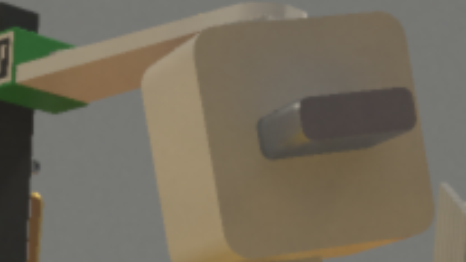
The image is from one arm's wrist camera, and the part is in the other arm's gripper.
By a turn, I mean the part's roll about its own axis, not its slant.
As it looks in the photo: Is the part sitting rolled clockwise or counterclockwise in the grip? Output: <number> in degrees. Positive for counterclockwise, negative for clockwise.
13.3

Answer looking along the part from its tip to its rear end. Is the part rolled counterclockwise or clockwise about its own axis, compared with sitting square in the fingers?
Counterclockwise

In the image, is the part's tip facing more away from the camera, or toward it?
Toward

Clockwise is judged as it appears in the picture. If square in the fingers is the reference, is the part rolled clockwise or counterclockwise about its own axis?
Counterclockwise
